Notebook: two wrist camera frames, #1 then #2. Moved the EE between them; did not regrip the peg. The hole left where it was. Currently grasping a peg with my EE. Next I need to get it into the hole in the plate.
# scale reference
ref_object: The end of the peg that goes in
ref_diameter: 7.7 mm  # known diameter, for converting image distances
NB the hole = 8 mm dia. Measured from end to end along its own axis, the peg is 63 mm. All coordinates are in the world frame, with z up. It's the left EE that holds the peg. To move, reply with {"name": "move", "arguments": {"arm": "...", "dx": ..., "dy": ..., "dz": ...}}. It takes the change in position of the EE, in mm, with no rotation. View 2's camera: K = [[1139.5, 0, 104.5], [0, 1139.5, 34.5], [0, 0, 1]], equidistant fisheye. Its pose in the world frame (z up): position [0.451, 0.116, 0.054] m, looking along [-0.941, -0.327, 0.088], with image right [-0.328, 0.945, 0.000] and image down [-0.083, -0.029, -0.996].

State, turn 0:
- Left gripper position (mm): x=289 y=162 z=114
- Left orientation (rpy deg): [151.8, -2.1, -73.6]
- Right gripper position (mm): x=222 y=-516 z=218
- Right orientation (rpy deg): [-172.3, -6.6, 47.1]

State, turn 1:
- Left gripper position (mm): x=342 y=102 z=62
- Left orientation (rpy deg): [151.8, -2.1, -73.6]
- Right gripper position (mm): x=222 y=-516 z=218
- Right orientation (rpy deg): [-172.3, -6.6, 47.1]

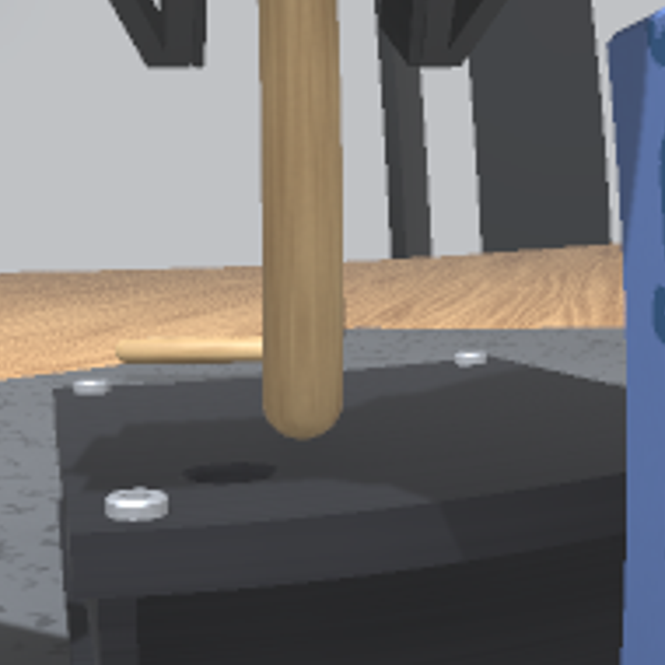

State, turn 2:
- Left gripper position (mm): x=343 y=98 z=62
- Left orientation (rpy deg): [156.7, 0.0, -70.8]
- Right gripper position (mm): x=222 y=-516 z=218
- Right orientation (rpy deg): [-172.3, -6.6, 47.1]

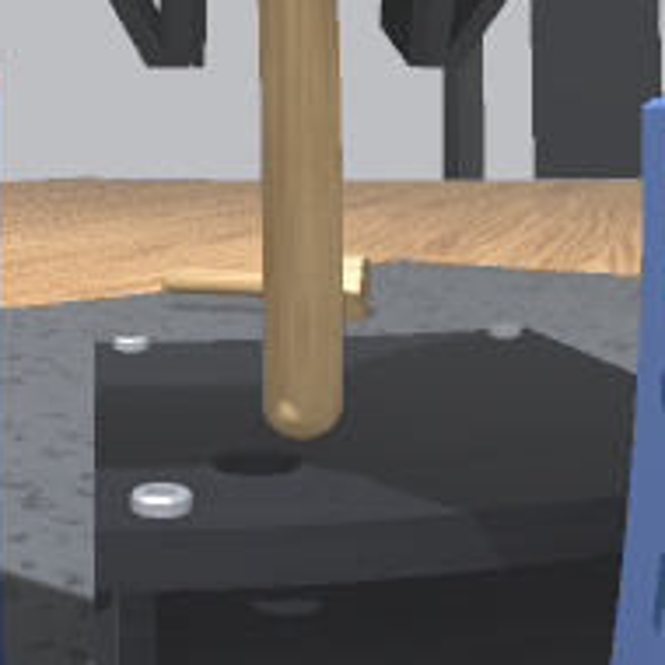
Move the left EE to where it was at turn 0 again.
{"name": "move", "arguments": {"arm": "left", "dx": -54, "dy": 64, "dz": 52}}

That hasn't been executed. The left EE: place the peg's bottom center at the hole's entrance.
{"name": "move", "arguments": {"arm": "left", "dx": 1, "dy": -4, "dz": -2}}
